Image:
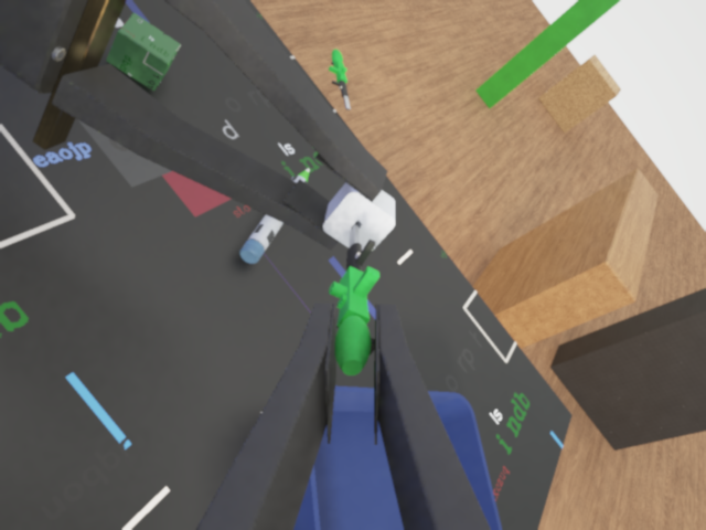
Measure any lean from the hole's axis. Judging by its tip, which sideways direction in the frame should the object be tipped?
Right
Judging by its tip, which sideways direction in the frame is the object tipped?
Left
